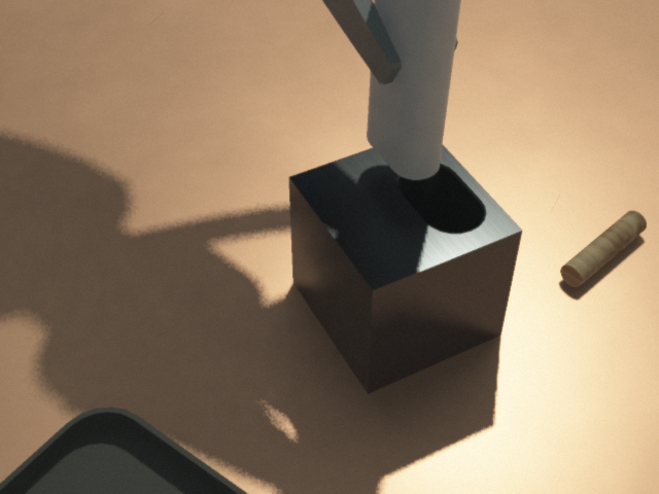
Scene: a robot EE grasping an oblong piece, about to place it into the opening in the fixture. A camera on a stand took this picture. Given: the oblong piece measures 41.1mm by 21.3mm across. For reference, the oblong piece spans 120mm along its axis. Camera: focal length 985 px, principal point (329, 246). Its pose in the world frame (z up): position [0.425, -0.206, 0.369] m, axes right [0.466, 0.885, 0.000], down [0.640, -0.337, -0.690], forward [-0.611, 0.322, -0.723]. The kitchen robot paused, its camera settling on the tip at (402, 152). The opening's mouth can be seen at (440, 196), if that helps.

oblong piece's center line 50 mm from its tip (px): (411, 56)
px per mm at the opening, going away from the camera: 1.6
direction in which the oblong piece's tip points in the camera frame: [-0.02, 0.70, 0.71]
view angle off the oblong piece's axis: 50°
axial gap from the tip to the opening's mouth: 15 mm
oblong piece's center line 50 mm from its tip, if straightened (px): (409, 57)
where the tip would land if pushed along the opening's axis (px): (400, 177)

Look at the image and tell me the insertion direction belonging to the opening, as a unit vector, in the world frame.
[0.00, 0.00, -1.00]

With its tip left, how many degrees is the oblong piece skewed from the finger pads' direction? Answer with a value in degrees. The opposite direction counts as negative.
1

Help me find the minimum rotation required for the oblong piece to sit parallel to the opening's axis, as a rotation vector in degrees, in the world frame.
[1, 0, 0]

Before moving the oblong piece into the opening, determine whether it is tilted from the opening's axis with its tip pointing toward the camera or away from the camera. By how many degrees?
toward, 1°

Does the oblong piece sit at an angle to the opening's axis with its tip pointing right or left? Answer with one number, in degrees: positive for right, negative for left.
-1

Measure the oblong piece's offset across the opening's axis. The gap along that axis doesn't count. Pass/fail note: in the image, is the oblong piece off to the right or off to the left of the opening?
Off to the left

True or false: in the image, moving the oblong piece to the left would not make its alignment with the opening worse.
False

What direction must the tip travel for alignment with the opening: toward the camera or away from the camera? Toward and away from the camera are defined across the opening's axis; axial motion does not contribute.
toward

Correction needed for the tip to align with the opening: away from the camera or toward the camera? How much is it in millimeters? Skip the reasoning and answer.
toward, 10 mm

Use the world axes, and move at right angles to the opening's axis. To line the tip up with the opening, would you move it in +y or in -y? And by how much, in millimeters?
+y, 9 mm
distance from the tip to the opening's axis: 21 mm
